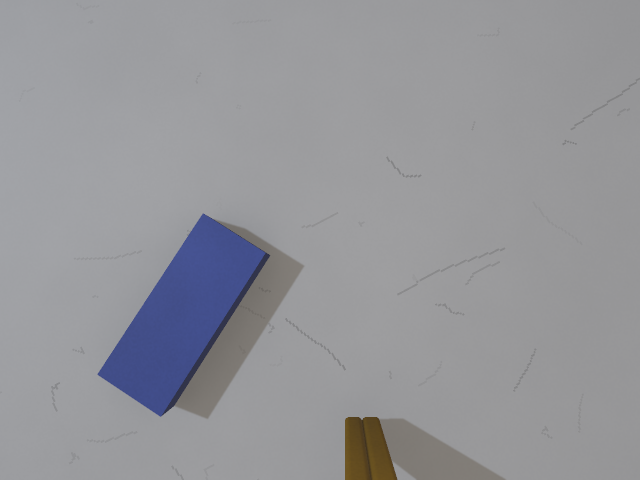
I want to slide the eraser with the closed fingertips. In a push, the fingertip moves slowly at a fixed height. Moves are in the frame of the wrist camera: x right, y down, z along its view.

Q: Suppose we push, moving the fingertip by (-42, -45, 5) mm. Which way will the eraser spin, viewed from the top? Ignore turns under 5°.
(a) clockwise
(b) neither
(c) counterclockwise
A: c
